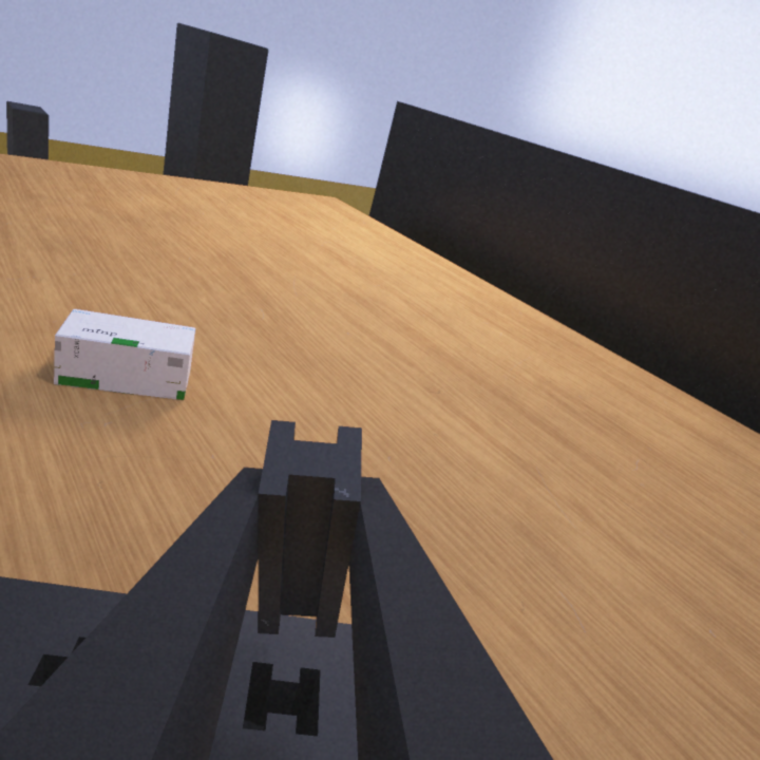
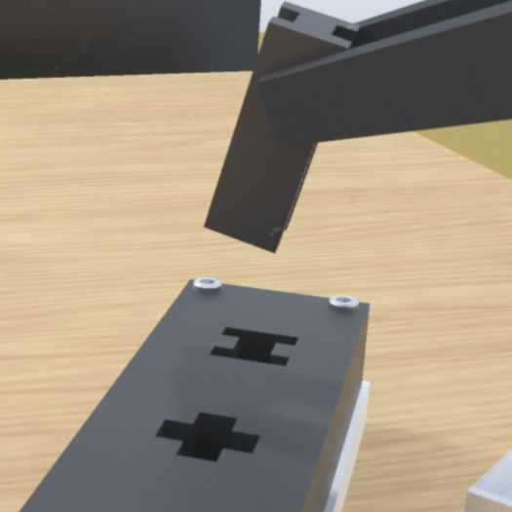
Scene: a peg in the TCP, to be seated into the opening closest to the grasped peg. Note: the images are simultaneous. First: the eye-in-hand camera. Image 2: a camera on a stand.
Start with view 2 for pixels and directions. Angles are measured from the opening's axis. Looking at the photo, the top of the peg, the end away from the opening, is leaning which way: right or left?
right
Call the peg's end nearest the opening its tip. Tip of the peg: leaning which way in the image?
Left
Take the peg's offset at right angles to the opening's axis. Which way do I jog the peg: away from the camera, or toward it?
away
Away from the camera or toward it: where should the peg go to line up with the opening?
Away from it
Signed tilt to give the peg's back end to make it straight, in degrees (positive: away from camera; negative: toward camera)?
+10°
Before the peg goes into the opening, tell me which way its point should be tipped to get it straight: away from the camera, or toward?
Toward
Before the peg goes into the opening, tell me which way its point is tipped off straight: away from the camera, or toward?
Away
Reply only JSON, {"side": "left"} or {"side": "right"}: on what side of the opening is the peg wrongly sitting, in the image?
{"side": "left"}
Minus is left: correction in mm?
3.2 mm
